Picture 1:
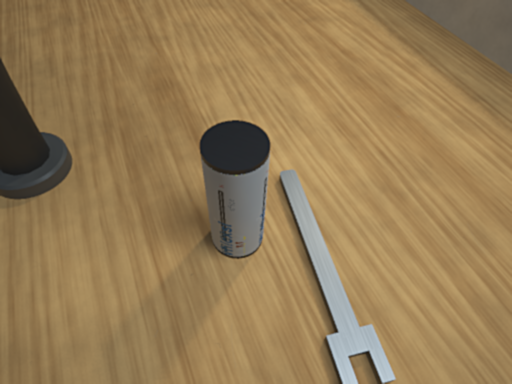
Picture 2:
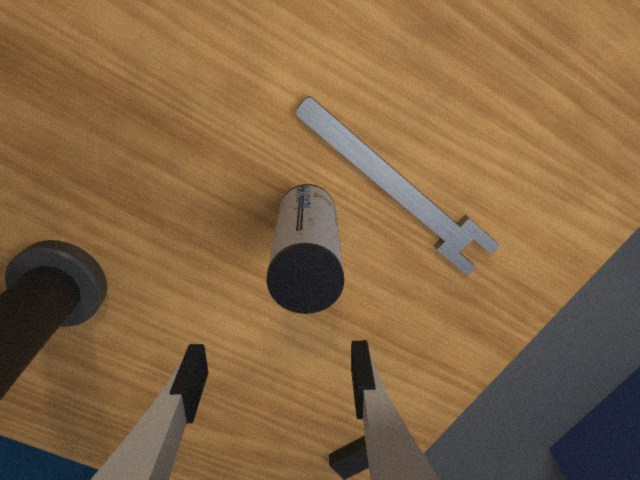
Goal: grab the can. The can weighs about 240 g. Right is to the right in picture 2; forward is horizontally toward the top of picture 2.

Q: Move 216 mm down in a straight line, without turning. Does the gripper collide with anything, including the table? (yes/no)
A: no
